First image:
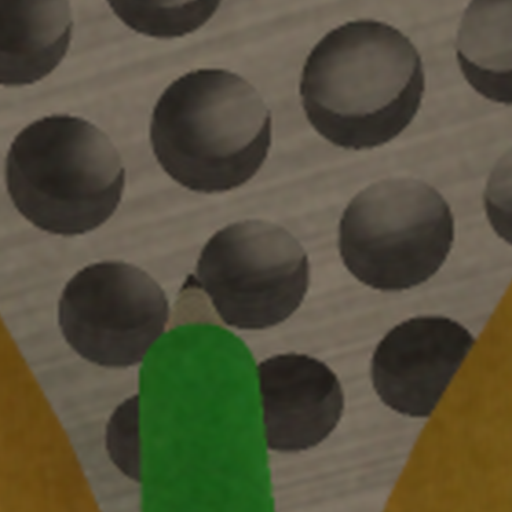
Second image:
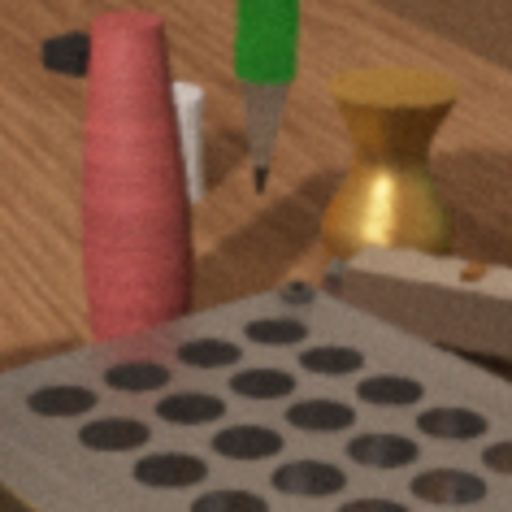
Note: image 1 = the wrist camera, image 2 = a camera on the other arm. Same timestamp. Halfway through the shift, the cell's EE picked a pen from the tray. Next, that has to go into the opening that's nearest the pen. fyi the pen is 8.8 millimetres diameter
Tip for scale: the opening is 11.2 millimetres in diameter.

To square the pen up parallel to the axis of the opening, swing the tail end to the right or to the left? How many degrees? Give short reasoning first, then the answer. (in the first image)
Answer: Leading end at [191, 279]
30 mm back along its center line: [205, 470]
If it were straight, that would be at [189, 482]
The difference has a component of 15.1 px to the right
At about 14.64 px/mm, that's 15.1 / 14.64 = 1.0 mm
Its tail end leans asin(1.0 / 30) = 2° that way, so its leading end points to the left
Answer: 2° left
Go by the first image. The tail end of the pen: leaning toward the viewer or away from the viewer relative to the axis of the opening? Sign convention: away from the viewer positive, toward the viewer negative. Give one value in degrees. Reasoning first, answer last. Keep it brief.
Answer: If it were straight, the pen would be seen about 26° from end-on
It's seen about 24° from end-on
Its tail end leans 26 - 24 = 2° toward the viewer, so its leading end points away from the viewer
Answer: -2
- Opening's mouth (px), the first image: [210, 132]
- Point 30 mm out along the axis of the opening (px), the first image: [212, 284]
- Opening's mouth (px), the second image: [262, 383]
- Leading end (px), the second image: [259, 193]
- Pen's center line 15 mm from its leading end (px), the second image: [264, 89]
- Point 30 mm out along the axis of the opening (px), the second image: [263, 194]
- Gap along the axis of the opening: 29.5 mm
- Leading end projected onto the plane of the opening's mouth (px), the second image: [259, 379]
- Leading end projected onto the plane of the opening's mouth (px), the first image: [192, 131]
